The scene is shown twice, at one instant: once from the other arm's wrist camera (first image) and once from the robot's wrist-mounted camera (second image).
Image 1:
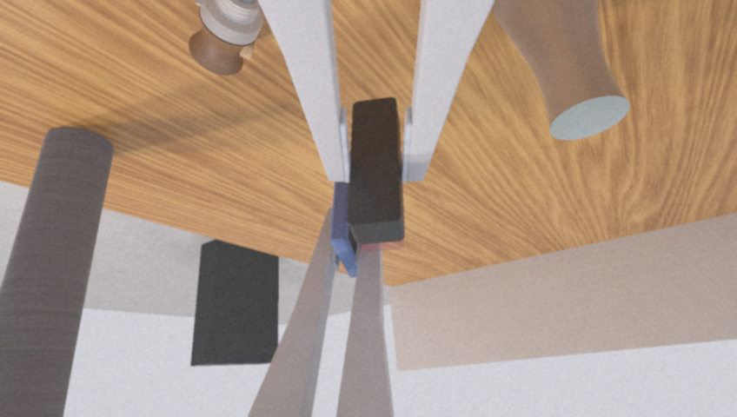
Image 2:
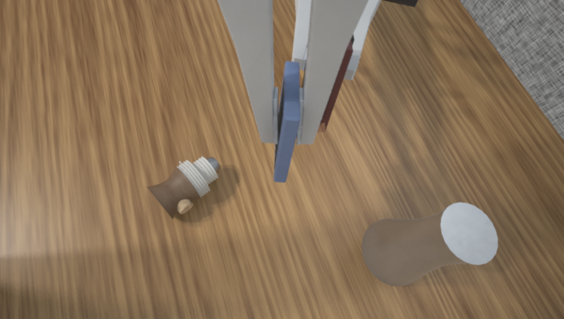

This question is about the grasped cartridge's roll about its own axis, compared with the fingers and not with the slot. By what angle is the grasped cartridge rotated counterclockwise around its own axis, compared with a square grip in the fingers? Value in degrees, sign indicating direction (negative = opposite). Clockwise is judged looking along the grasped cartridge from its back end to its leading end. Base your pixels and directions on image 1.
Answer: -6
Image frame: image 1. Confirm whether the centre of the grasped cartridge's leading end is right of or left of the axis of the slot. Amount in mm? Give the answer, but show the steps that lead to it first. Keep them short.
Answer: Leading end at (340, 191), slot at (382, 189)
Gap along the axis ≈ 2.6 mm
Pushed straight in, it lands at (338, 188)
Its miss has a component of 41.3 px left
Scale that way ≈ 2.23 px/mm
Offset = 41.3 / 2.23 = 18.5 mm
Final answer: 18.5 mm left
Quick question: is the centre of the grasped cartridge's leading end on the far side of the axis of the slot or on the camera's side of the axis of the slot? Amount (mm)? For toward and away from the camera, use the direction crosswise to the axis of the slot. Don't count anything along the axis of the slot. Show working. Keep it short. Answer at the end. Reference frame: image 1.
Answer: Image 1: leading end at (340, 191), slot at (382, 189)
Image 2: leading end at (286, 99), slot at (322, 95)
Let g be the gap along the axis, d the offset away from image 1's camera, and s the offset to the right in image 1
s ≈ -18.6 mm
In image 1 it looks -3.9 mm out along the axis: 0.61 g - 0.79 d - 0.07 s = -3.9
In image 2 it looks 0.1 mm out along the axis: 0.68 g + 0.63 d + 0.38 s = 0.1
Solving: g = 2.6 mm, d = 8.6 mm
Final answer: 8.6 mm to the far side
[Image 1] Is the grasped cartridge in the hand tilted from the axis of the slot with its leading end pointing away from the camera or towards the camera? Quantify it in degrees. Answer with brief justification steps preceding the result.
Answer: Leading end at (340, 191)
10 mm back along its center line: (345, 203)
If it were straight, that would be at (345, 203)
The difference has a component of 0.1 px towards the camera
At about 1.66 px/mm, that's 0.1 / 1.66 = 0.1 mm
Its back end leans asin(0.1 / 10) = 1° that way, so its leading end points away from the camera
Final answer: 1° away
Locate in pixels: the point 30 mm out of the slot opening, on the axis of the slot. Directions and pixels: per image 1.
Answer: (391, 224)
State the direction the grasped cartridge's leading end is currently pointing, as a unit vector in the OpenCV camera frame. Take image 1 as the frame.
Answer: [-0.19, -0.55, -0.81]
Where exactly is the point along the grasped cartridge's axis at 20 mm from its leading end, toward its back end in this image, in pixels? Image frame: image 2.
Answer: (285, 126)
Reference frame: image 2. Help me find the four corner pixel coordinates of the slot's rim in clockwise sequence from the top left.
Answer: (326, 54), (343, 56), (320, 127), (307, 126)
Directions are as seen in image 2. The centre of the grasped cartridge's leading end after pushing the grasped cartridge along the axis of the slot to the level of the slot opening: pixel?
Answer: (286, 96)
